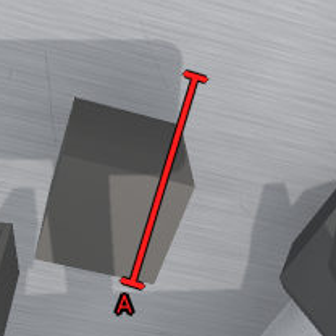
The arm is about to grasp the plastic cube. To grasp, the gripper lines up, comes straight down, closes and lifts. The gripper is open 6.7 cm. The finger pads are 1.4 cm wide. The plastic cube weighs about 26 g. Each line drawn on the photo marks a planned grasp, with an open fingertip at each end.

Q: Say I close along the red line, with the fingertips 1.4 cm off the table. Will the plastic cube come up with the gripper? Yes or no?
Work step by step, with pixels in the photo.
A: Open fingertips: (132, 283) and (195, 76)
Way in: clear.
The fingers overlap it by 1.7 cm from their tips.
Width at the pads: 3.0 cm
Once gripped, the pads press on it head-on.
Weight: about 26 g
Center of mass: (112, 187), 1.3 cm horizontally from the middle of where it's gripped
The pads can hold that.
Answer: Yes
